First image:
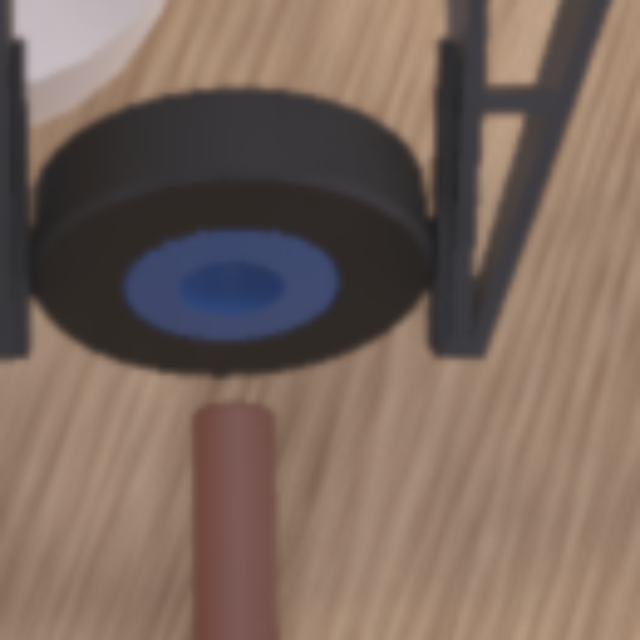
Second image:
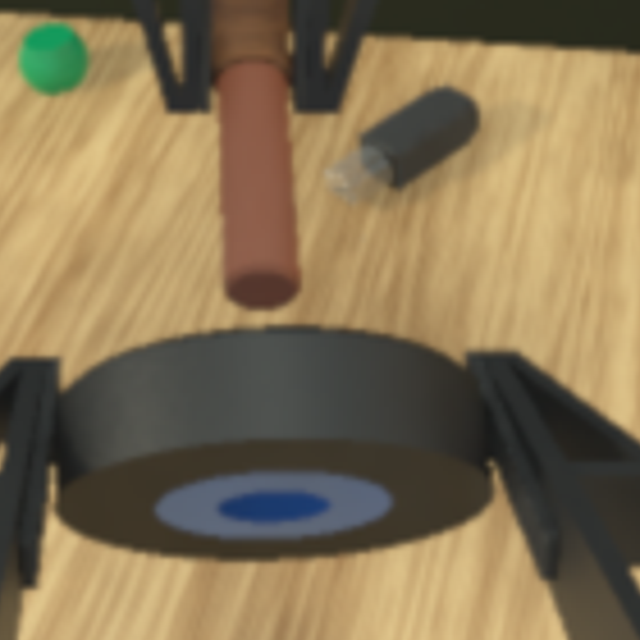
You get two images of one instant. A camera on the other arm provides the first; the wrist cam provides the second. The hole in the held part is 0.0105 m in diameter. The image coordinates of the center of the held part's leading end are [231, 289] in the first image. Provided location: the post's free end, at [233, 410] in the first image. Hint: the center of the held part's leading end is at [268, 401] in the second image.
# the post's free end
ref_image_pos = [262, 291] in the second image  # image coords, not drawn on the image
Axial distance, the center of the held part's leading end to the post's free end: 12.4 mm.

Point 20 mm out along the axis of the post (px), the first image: [231, 215]
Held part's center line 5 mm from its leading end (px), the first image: [229, 246]
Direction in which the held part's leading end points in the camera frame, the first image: [0.01, 0.85, -0.53]
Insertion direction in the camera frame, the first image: [-0.01, 0.95, -0.32]
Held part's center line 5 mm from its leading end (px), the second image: [270, 454]
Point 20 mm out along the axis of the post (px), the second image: [271, 473]
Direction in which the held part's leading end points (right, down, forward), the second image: [-0.02, -0.82, 0.58]
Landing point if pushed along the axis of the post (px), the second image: [262, 293]
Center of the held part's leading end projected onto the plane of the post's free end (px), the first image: [232, 410]
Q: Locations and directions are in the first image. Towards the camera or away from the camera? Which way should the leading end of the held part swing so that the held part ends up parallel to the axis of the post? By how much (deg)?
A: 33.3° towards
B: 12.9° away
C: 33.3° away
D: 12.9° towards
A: B
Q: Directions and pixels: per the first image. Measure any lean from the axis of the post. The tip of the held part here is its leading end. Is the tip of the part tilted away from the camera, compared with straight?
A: No
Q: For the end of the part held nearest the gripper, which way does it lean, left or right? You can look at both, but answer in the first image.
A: left
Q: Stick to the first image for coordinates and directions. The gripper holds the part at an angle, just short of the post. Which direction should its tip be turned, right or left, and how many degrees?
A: Left, 1.8 degrees
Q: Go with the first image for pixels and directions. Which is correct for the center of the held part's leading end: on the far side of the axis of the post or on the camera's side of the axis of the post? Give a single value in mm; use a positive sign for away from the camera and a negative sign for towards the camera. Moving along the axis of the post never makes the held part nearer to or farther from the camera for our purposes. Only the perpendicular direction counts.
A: 0.2
